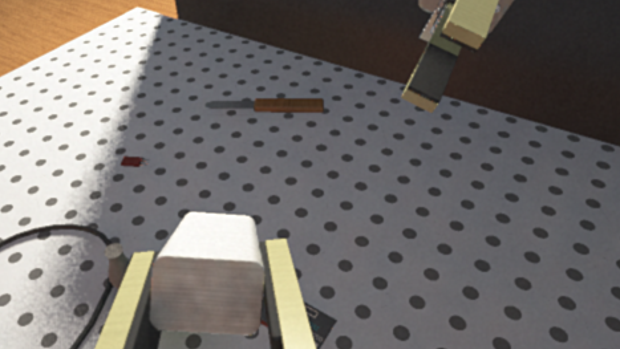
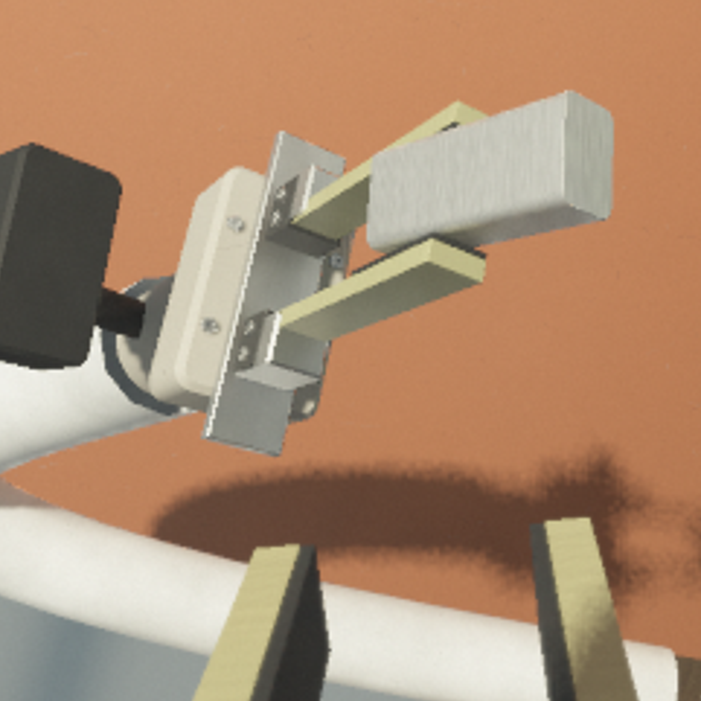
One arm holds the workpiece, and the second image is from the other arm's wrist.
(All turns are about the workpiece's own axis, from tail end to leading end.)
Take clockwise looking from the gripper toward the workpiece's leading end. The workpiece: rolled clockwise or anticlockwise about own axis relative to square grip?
Clockwise
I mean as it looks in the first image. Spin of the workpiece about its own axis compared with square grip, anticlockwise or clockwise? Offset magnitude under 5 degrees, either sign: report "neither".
Clockwise
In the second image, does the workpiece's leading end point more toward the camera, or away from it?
Toward
